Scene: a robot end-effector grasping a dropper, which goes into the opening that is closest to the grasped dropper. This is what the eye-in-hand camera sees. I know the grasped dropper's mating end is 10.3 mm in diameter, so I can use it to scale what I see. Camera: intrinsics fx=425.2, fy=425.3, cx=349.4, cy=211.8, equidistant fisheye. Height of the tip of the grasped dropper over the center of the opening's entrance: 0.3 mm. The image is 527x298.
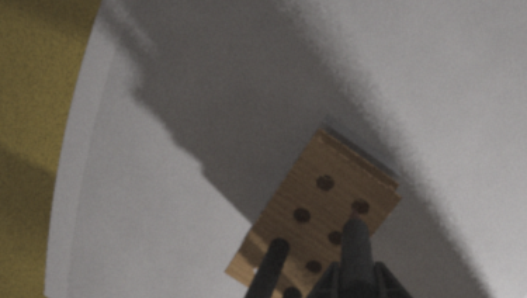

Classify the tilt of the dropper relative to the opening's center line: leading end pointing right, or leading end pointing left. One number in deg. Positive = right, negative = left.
-2
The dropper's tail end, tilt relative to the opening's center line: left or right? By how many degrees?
2° right
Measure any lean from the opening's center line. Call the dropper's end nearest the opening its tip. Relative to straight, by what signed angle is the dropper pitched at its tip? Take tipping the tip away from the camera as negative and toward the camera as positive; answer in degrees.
-8°
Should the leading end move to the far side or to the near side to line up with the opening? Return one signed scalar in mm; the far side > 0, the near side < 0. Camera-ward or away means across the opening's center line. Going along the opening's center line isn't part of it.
-1.2
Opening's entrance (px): [360, 207]
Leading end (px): [354, 209]
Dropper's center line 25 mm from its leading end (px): [354, 220]
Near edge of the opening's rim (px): [361, 199]
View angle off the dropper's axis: 13°
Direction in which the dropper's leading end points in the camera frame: [0.00, -0.23, 0.97]
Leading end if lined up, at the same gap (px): [360, 207]
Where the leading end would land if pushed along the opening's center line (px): [354, 209]
